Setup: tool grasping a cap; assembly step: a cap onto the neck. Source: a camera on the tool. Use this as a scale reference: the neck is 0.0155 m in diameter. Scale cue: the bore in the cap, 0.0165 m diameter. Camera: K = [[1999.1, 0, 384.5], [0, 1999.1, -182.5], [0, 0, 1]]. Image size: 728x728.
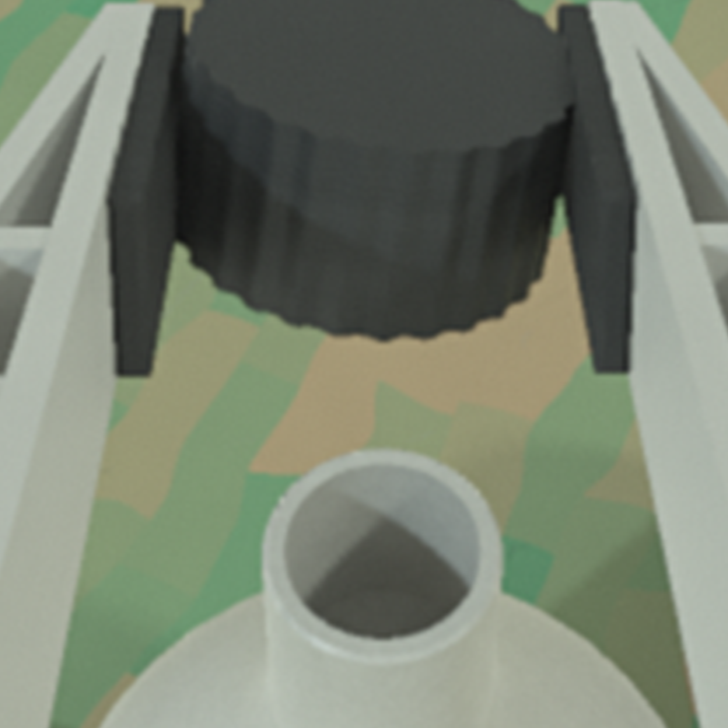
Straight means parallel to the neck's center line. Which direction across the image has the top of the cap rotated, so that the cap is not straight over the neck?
Right
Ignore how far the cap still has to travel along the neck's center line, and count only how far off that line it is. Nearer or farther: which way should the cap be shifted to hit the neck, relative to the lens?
Nearer
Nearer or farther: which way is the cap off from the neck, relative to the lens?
Farther
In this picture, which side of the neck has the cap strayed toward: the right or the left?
It has strayed toward the left.
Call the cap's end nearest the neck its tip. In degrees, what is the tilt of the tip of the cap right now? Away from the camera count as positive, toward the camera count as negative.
-15°
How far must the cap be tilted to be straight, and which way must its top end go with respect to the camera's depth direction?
15 degrees, top end toward the camera
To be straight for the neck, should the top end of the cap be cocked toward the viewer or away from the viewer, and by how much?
Toward the viewer, 15°
